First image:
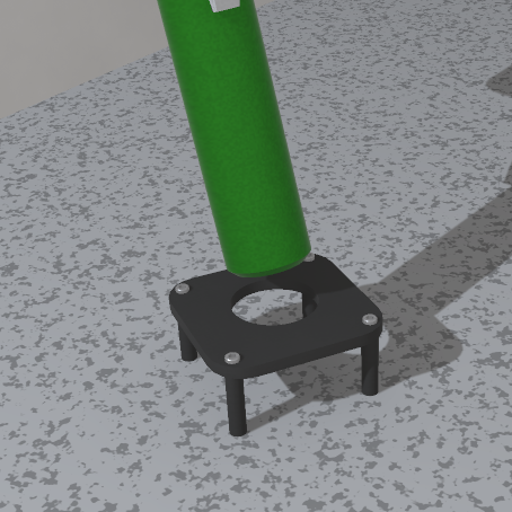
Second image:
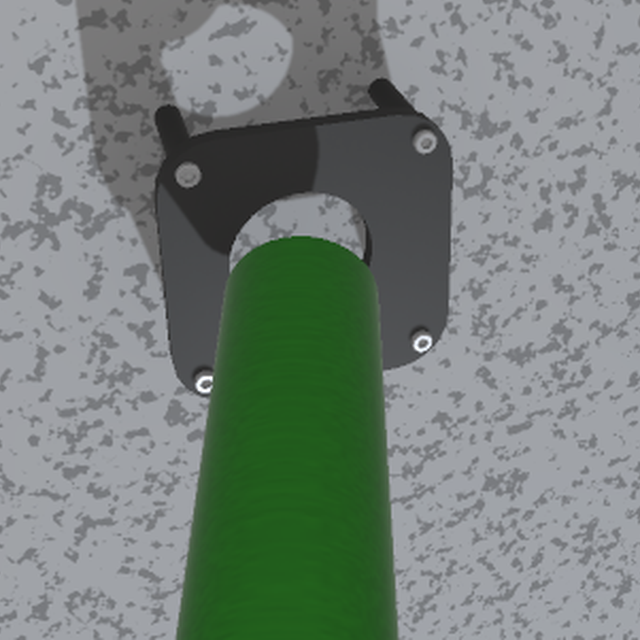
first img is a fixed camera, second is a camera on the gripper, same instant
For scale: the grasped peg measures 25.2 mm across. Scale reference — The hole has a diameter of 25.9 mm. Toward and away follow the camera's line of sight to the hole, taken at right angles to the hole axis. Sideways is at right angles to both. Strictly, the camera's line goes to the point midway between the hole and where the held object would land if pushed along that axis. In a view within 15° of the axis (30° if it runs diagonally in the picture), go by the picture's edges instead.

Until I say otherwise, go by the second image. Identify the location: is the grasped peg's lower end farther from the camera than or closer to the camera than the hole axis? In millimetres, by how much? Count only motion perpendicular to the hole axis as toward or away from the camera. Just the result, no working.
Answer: 1.4 mm closer

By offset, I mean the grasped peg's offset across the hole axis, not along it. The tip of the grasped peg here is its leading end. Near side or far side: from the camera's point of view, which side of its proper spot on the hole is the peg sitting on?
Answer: Near side

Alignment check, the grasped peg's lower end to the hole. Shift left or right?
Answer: Right
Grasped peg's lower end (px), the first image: (270, 264)
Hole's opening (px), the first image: (274, 301)
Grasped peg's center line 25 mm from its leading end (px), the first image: (250, 181)
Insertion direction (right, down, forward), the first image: [0.04, 0.86, 0.51]
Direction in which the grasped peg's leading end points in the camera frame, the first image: [0.23, 0.93, 0.30]
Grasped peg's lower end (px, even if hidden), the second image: (301, 291)
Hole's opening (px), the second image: (301, 258)
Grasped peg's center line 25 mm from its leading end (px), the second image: (297, 398)
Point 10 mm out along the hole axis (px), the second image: (316, 288)
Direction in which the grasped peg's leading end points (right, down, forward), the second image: [0.00, -0.49, 0.87]
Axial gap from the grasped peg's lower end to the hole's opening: 10.9 mm
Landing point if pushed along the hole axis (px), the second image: (286, 258)
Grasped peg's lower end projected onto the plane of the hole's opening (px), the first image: (272, 296)

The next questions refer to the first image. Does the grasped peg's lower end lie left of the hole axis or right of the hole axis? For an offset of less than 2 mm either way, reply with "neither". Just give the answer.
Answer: neither
